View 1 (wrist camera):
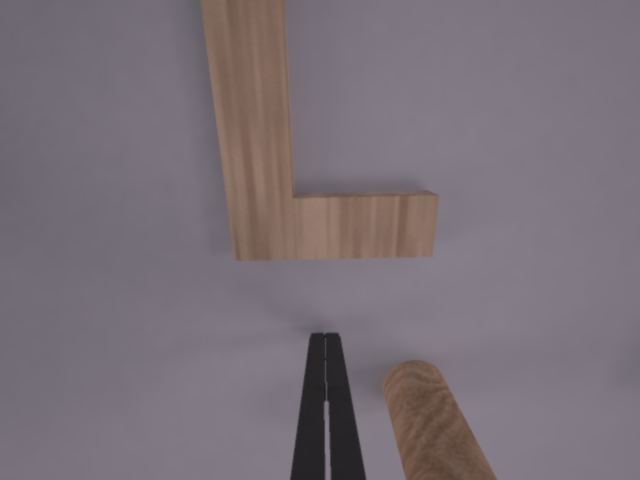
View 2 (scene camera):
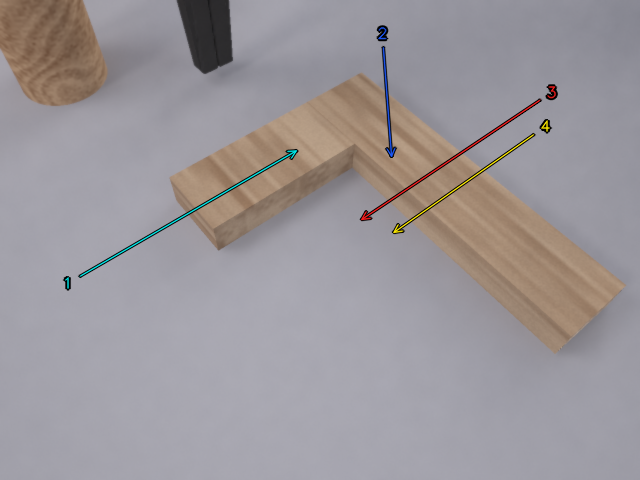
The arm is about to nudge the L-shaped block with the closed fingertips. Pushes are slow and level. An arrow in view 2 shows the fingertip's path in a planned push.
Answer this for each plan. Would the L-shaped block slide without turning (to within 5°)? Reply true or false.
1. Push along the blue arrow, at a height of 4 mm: false
